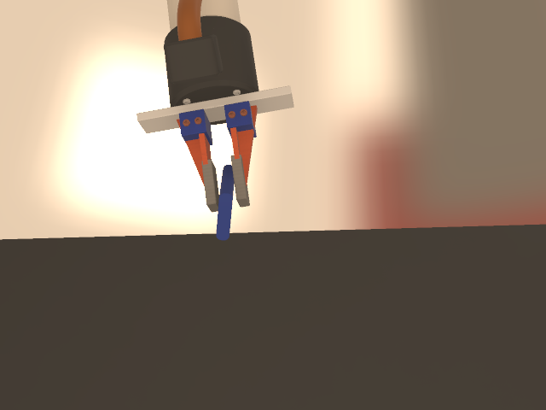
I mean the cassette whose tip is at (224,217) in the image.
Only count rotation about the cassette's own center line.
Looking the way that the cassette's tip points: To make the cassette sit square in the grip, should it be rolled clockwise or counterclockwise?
Clockwise
